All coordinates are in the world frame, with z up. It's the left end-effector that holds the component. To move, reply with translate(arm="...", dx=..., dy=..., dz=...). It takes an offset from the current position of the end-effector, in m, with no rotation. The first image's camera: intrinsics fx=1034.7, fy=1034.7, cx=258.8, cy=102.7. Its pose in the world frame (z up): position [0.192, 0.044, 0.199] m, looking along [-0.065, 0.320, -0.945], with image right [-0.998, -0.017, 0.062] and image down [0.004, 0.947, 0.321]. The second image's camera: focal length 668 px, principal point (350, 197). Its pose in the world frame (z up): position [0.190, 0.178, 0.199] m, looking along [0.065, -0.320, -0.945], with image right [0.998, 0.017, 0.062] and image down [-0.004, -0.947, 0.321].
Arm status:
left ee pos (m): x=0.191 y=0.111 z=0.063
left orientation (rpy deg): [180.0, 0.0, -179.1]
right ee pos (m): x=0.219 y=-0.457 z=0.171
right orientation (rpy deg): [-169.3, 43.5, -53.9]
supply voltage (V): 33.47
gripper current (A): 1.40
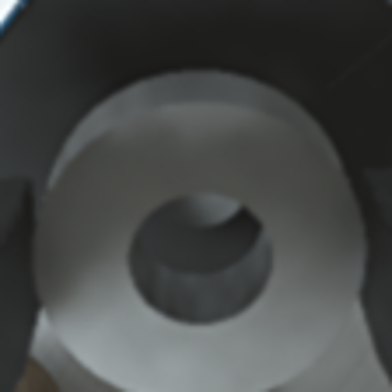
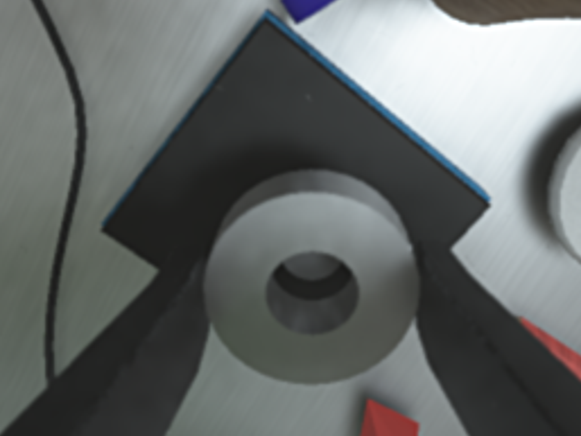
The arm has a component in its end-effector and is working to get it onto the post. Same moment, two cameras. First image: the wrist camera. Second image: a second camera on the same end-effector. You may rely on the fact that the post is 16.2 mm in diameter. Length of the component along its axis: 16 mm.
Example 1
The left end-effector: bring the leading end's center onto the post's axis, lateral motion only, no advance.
translate(arm="left", dx=0.000, dy=-0.001, dz=0.000)
